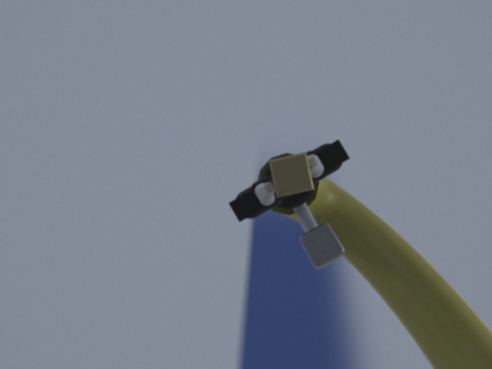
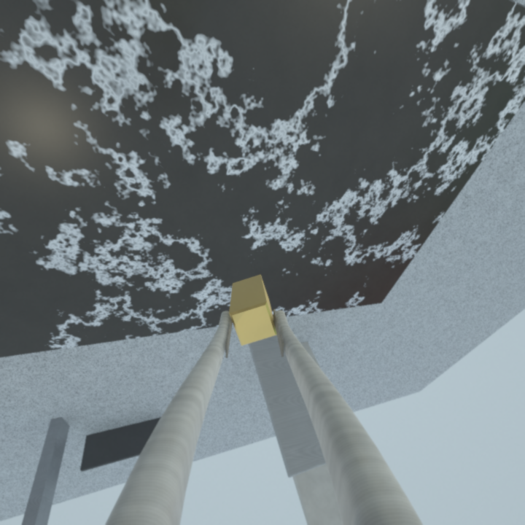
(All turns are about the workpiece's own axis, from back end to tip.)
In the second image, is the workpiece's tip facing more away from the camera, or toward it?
away
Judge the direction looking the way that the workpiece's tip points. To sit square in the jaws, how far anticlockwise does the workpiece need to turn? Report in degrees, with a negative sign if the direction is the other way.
-18
